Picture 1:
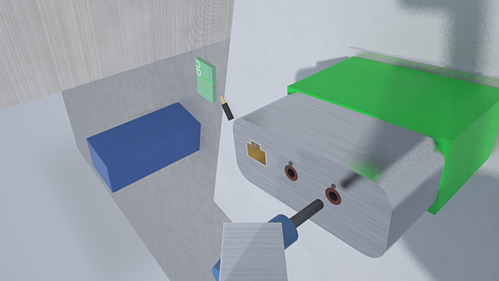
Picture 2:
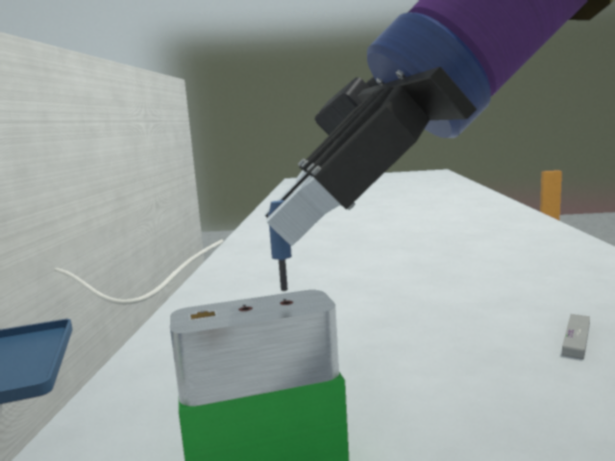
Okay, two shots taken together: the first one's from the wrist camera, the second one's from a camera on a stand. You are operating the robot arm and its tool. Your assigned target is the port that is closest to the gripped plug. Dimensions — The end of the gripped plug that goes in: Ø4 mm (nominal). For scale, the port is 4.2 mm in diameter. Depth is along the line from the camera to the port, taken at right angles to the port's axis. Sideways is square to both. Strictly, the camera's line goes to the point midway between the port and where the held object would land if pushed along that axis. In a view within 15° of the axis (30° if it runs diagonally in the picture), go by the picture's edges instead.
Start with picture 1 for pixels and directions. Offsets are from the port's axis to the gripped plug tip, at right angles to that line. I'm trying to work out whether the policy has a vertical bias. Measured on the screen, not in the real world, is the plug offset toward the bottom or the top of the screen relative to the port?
Top
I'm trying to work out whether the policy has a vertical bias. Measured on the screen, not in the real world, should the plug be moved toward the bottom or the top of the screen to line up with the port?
Bottom
